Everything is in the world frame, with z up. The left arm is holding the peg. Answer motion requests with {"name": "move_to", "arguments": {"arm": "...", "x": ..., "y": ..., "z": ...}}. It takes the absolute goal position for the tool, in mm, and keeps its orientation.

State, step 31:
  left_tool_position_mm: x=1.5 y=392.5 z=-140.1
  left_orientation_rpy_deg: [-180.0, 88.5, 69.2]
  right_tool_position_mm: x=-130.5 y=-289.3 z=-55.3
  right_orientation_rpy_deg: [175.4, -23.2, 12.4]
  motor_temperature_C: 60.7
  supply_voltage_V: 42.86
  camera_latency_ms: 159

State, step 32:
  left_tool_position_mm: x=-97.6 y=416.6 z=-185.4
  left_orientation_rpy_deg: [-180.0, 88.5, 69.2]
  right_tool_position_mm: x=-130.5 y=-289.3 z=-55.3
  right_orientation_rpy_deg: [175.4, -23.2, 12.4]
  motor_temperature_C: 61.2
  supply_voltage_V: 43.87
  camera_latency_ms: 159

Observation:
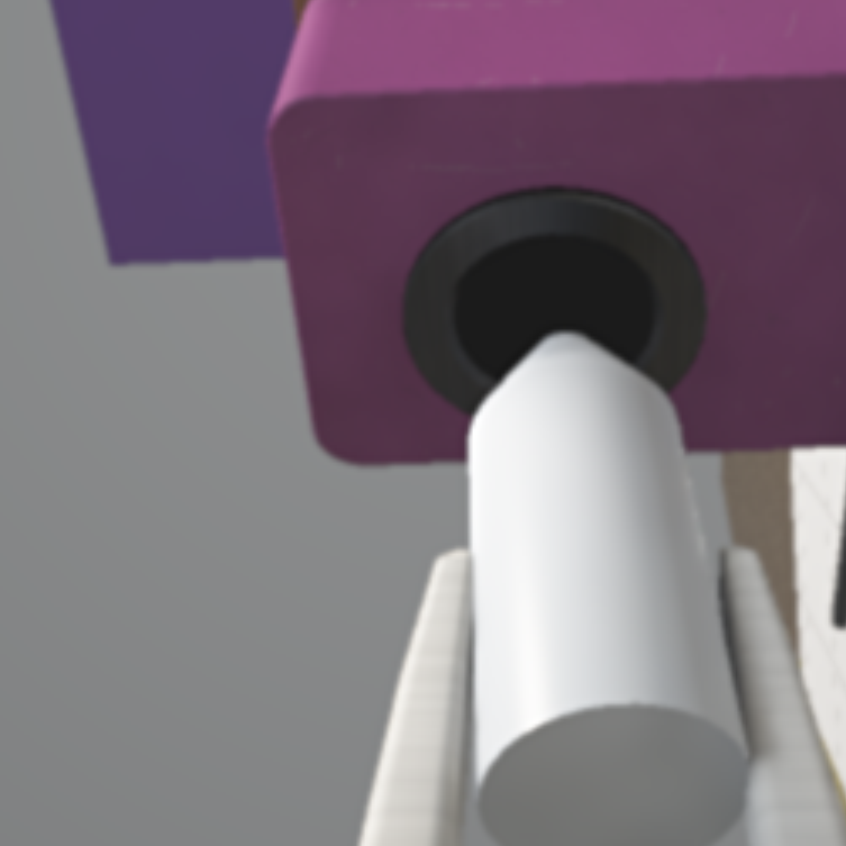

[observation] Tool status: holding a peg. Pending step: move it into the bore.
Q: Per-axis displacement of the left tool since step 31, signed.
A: x=-99.1 y=24.1 z=-45.3
